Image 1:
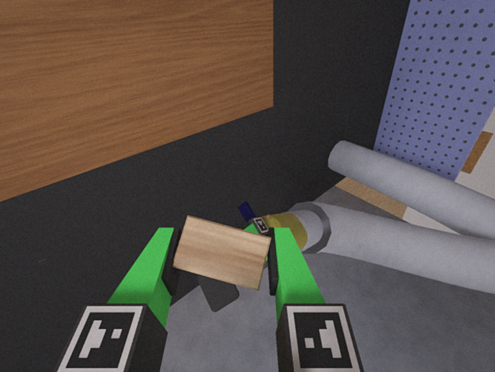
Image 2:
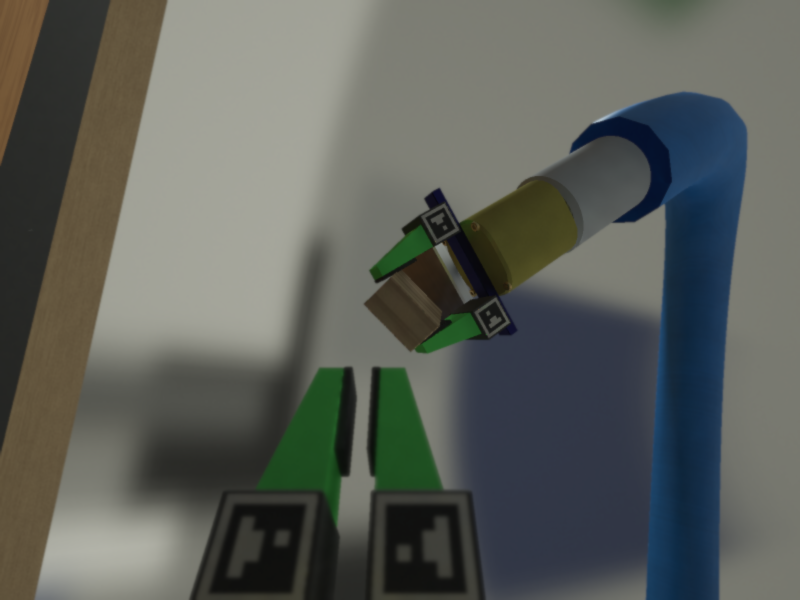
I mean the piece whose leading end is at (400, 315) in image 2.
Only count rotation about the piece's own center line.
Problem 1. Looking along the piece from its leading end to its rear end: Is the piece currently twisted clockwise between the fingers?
No
